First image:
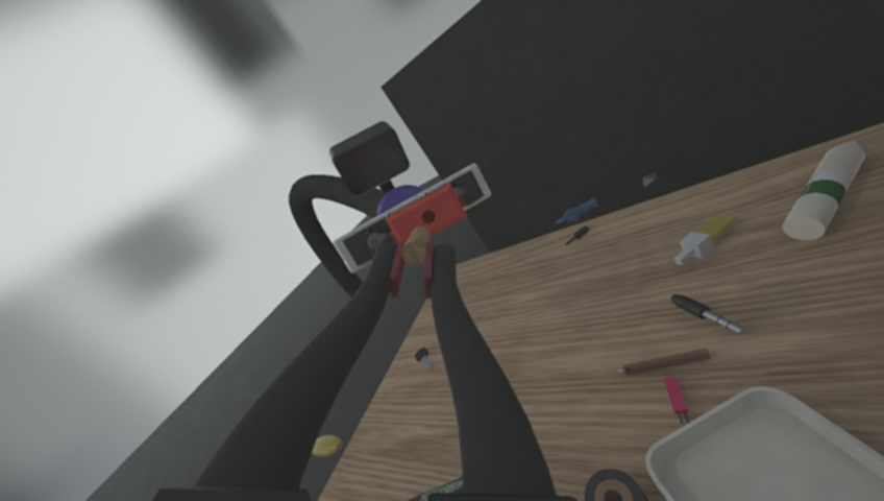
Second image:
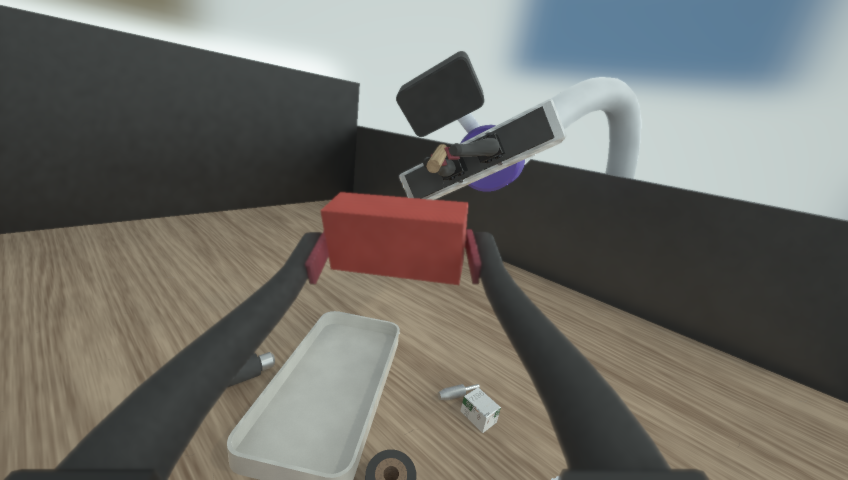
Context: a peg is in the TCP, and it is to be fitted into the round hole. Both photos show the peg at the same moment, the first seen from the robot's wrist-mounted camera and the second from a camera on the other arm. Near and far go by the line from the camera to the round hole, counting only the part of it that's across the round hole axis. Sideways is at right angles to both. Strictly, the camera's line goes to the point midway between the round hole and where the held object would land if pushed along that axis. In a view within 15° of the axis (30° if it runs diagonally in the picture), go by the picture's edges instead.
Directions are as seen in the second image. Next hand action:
It's lined up and straight, so push it straight in.
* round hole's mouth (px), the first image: x=428, y=217
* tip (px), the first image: x=421, y=235
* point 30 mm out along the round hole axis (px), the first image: x=425, y=224
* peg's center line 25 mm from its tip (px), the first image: x=415, y=249
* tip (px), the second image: x=433, y=166
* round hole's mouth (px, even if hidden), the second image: x=400, y=223
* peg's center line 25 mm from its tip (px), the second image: x=441, y=152
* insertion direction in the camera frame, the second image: [-0.20, 0.50, -0.85]
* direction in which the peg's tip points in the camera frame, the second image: [-0.20, 0.50, -0.85]
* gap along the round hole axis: 61.1 mm
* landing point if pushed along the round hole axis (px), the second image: x=400, y=223
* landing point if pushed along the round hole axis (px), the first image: x=428, y=217

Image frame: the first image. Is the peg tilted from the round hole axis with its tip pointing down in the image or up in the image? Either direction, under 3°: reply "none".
none
